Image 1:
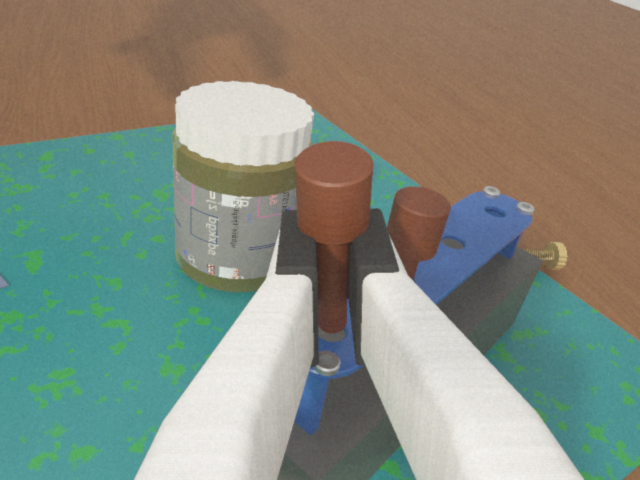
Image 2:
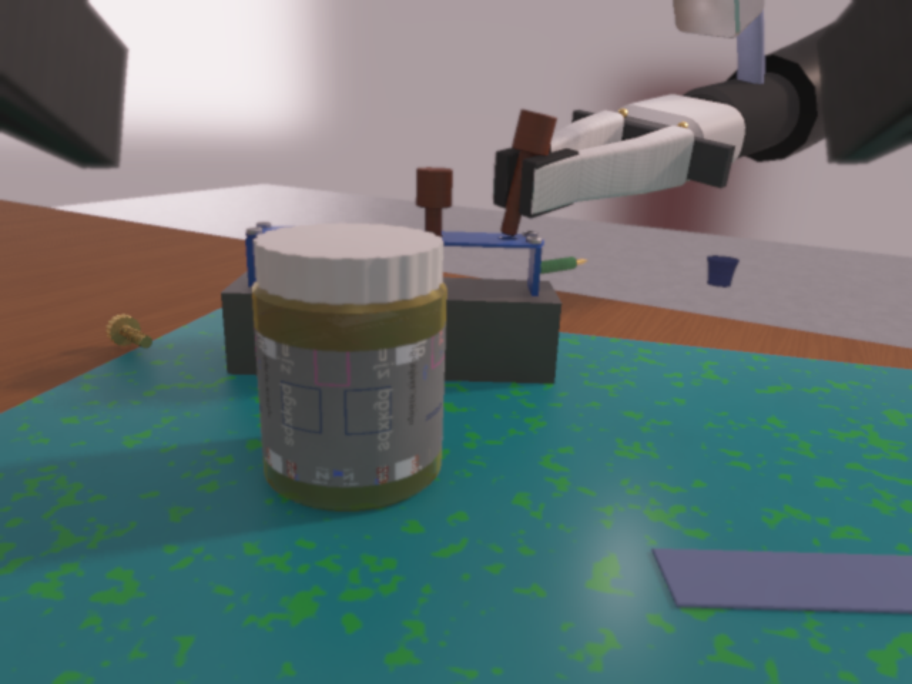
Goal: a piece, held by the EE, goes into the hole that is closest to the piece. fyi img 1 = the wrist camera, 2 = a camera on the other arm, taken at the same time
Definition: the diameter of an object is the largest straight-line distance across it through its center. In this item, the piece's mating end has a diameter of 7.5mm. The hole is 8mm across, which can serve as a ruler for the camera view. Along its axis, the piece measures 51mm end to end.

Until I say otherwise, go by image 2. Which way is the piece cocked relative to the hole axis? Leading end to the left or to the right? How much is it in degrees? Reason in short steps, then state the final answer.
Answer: Leading end at x=507, y=234
50 mm back along its center line: x=538, y=114
If it were straight, that would be at x=515, y=111
The difference has a component of 23.8 px to the right
At about 2.49 px/mm, that's 23.8 / 2.49 = 9.6 mm
Its rear end leans asin(9.6 / 50) = 11° that way, so its leading end points to the left
=> 11° left
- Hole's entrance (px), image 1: x=331, y=329
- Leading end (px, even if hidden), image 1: x=332, y=324
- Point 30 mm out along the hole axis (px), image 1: x=350, y=235
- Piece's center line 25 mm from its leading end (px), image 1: x=332, y=255
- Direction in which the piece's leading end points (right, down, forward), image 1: [0.01, 0.73, 0.68]
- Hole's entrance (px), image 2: x=507, y=238
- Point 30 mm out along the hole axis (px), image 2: x=512, y=166
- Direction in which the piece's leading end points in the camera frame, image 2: [-0.22, 0.91, 0.34]
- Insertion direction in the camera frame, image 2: [-0.03, 0.94, 0.33]
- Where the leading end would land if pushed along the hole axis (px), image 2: x=507, y=238
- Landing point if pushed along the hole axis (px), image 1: x=331, y=329
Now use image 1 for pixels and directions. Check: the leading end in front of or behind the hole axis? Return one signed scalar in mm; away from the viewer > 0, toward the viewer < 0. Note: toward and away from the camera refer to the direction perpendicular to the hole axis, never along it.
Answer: 0.0
